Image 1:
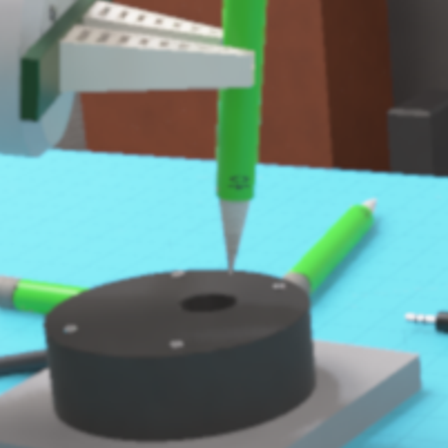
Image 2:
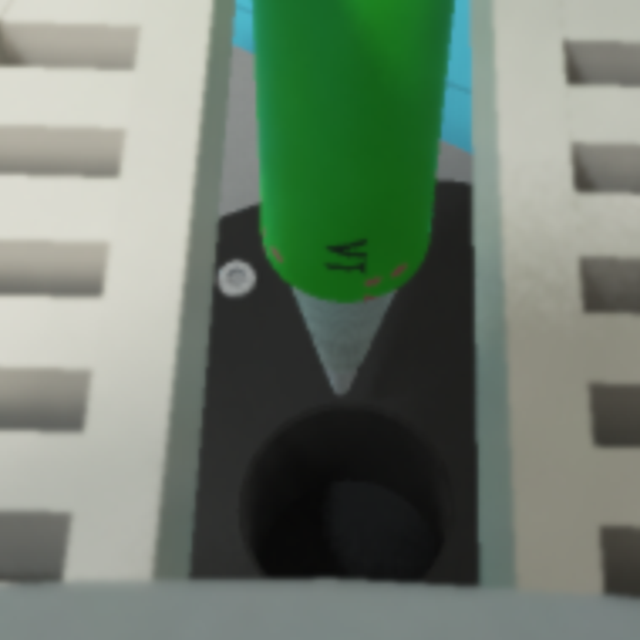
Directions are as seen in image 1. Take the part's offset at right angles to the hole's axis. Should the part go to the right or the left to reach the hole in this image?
The left
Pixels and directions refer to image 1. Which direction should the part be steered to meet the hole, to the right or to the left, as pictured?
It should be steered to the left.
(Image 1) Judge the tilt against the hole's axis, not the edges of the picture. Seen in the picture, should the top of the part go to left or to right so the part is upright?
left
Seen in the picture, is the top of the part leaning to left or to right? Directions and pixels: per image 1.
right
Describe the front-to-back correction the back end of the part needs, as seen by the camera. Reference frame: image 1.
Leaning away from the camera
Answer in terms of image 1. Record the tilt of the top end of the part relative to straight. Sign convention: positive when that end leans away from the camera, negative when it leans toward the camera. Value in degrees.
-3°
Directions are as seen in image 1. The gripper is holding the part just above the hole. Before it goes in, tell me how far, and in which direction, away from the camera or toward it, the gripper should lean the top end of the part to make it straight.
3 degrees, away from the camera
